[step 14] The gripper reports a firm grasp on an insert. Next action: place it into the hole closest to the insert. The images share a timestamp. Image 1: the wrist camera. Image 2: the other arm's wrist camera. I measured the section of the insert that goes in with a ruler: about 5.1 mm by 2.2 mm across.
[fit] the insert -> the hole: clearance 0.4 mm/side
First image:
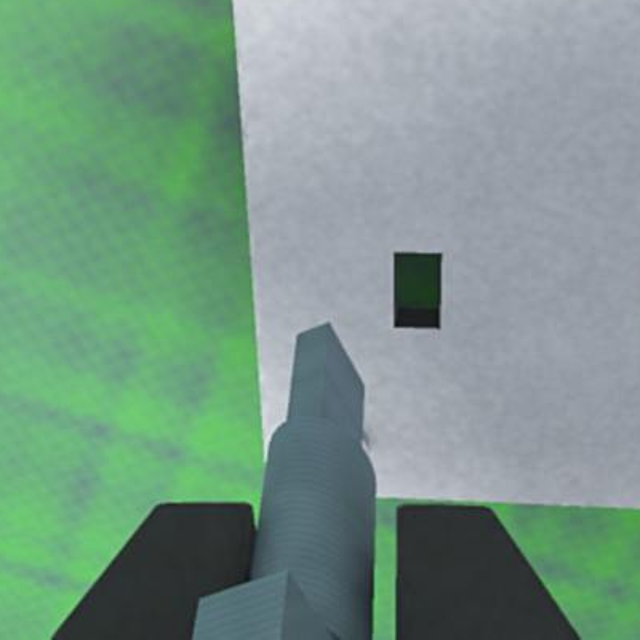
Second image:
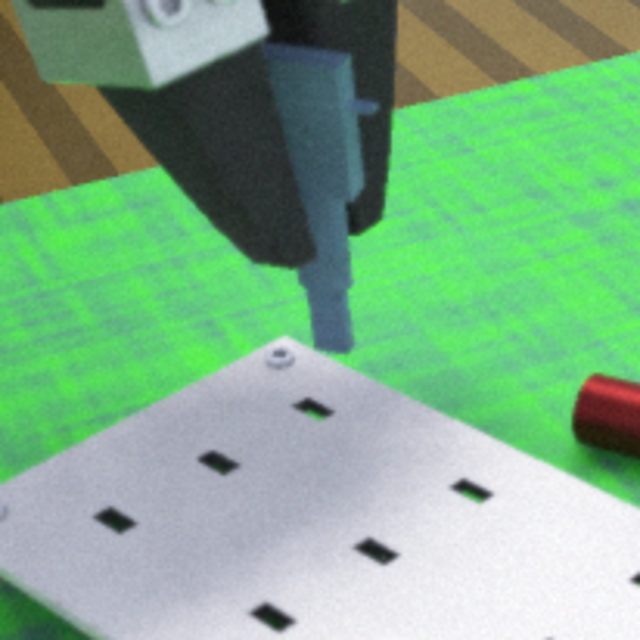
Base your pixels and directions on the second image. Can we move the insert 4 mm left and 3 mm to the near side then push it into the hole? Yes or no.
No. Tilt the insert's back end 5 degrees to the far side, pivoting on its leading end. Turn it 24 degrees clockwise, as seen from its back end. Then make that move, and push it straight in.
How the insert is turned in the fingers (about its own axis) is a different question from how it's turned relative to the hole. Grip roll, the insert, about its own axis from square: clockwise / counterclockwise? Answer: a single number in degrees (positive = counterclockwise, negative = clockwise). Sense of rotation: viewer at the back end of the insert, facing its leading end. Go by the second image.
24
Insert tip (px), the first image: (331, 358)
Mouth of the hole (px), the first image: (417, 291)
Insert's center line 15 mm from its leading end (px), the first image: (318, 522)
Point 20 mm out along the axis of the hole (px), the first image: (402, 506)
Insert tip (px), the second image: (334, 348)
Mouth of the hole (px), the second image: (313, 409)
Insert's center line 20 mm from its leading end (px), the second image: (318, 222)
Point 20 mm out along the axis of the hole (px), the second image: (296, 281)
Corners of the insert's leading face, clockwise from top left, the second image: (320, 341), (354, 347), (348, 355), (314, 349)
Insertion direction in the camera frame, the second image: [0.02, 0.80, 0.60]
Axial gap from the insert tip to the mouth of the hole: 7 mm
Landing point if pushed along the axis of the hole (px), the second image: (340, 394)
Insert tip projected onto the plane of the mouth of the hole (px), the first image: (342, 289)
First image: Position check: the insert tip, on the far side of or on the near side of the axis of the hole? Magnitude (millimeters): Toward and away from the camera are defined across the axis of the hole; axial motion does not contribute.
Far side, 1 mm
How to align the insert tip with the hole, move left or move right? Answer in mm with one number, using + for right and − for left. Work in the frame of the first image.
5
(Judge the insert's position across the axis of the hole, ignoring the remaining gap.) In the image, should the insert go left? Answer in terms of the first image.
No
